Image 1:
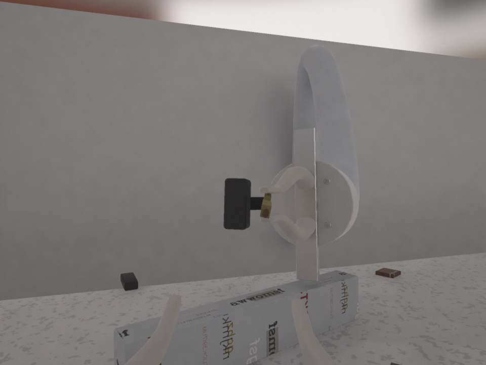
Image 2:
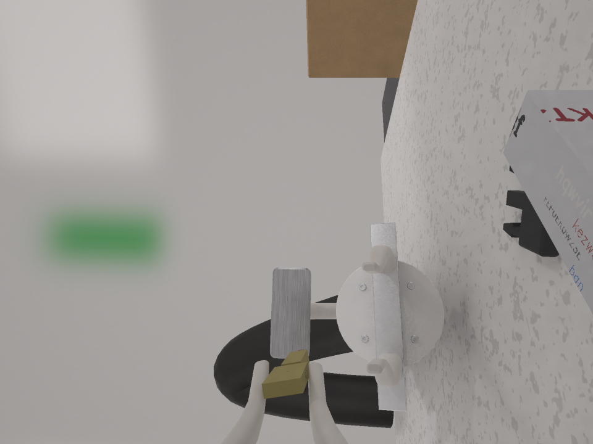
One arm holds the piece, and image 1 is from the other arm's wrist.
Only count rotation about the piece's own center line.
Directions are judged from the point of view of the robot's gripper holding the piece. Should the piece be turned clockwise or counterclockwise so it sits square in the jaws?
Clockwise
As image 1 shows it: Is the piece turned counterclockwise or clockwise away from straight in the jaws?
Clockwise
